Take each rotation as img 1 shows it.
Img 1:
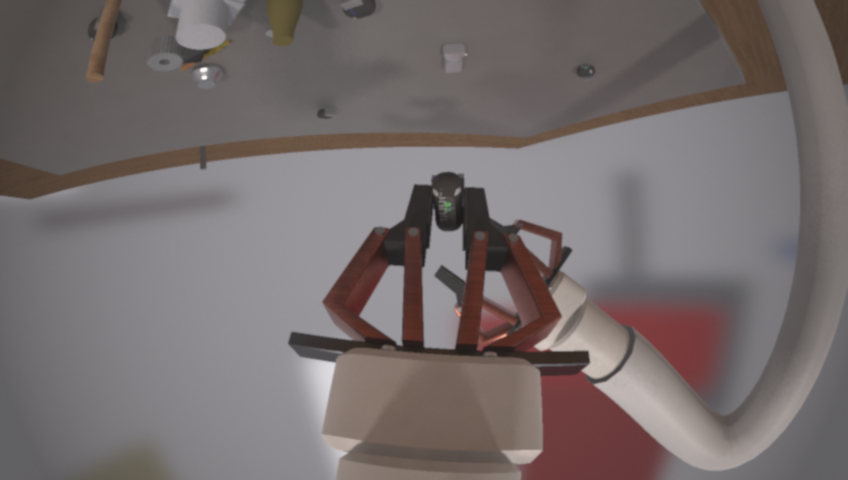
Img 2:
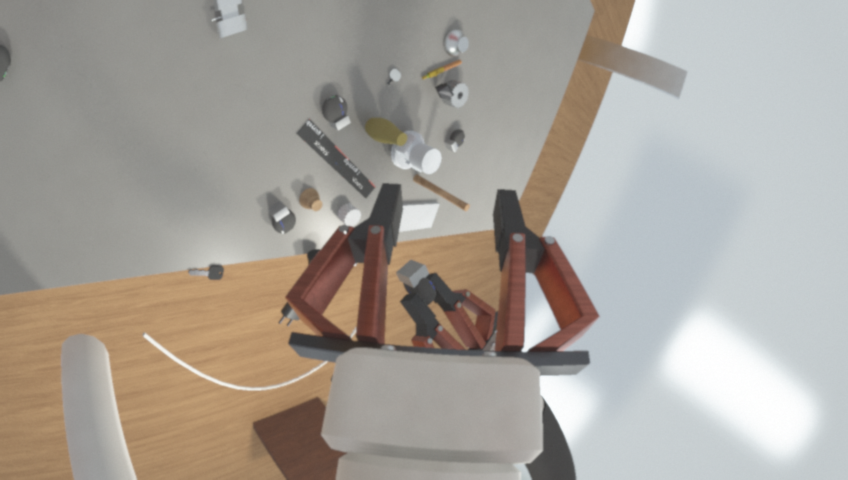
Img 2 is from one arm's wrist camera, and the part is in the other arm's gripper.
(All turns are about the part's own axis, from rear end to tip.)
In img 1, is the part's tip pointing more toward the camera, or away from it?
away
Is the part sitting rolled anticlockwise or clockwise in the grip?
anticlockwise
